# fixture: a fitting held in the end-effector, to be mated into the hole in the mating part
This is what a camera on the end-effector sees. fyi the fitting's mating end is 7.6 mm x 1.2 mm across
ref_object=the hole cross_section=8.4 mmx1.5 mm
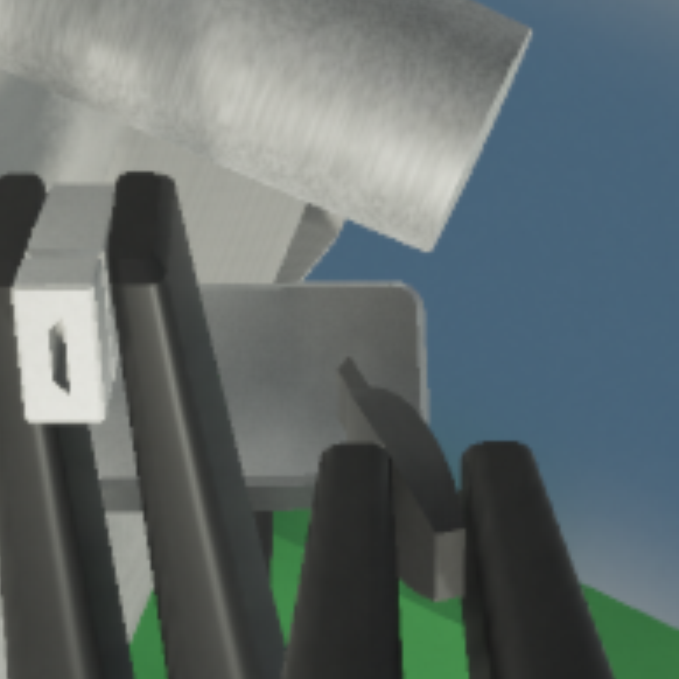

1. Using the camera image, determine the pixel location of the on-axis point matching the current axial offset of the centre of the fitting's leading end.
[54, 371]

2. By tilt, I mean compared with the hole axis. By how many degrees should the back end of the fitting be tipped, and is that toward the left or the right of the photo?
18°, toward the left.

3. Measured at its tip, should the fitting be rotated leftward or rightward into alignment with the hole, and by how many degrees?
Rightward, 18°

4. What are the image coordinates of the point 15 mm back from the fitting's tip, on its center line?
[400, 485]

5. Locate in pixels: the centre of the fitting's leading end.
[342, 392]

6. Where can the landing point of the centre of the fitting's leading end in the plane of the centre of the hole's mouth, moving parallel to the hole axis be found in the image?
[342, 376]

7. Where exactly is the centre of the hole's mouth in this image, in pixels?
[58, 356]

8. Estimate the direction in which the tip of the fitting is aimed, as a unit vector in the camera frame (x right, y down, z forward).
[-0.30, -0.42, 0.86]

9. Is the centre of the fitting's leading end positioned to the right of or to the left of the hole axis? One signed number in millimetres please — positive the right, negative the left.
25.6

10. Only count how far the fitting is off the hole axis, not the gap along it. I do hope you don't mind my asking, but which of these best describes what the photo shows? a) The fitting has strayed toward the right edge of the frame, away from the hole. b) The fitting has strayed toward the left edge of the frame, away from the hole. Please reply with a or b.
a

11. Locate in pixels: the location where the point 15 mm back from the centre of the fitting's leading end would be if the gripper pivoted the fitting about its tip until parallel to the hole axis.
[343, 487]

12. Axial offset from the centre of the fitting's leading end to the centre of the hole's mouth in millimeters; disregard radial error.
2.7 mm
